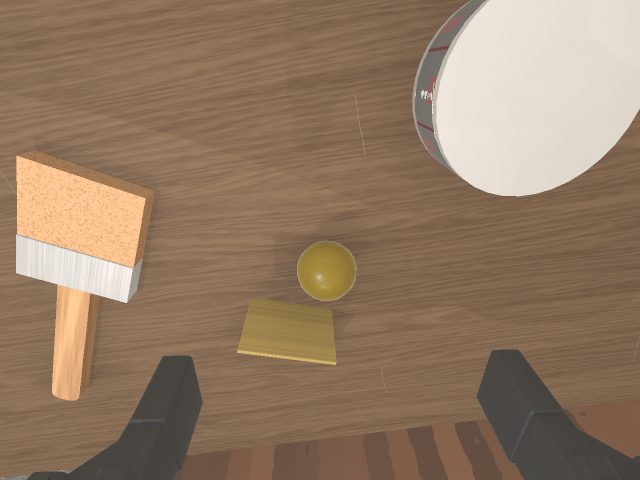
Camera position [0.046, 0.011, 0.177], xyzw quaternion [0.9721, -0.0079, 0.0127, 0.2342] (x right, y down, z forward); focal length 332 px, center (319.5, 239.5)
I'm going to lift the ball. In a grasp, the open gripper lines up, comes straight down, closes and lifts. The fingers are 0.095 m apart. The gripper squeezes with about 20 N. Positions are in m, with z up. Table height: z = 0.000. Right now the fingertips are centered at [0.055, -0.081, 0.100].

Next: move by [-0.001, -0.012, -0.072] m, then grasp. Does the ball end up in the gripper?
No.
